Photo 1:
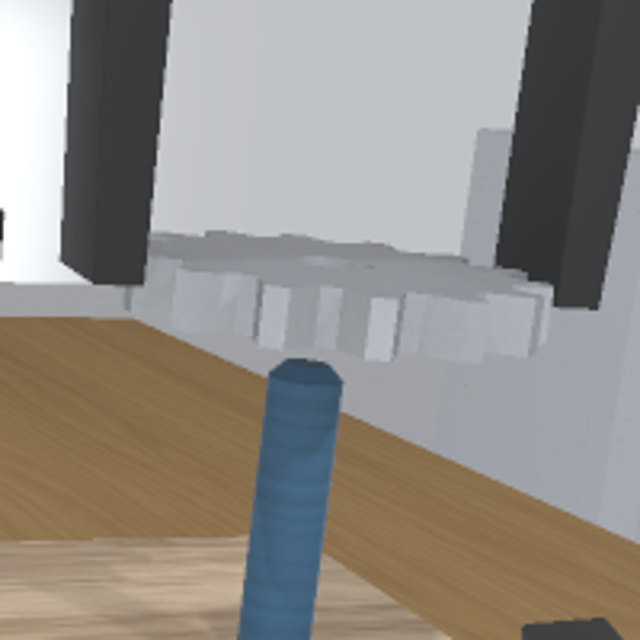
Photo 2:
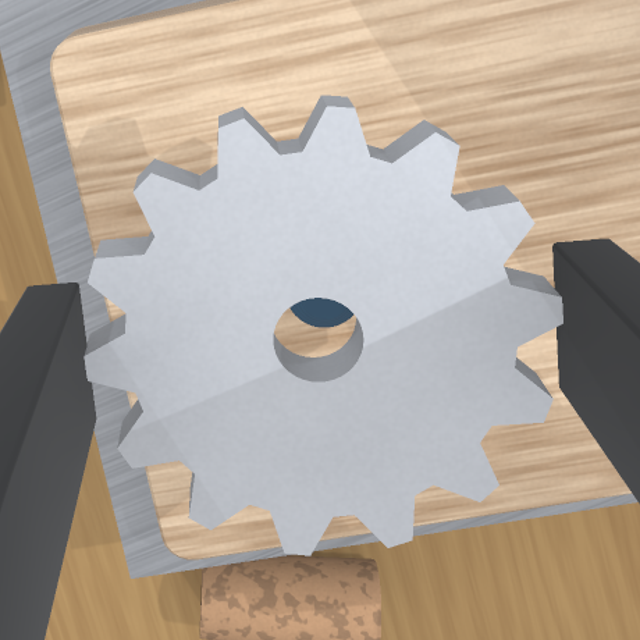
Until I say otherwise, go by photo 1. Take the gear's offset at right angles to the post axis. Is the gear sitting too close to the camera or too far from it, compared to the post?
Too far
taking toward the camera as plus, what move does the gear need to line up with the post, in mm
+1.0 mm
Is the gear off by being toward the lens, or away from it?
Away from the lens, 1.0 mm.
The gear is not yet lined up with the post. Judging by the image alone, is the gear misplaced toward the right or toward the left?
Toward the right
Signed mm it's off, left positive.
-1.9 mm
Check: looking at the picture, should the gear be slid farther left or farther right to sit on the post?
Farther left
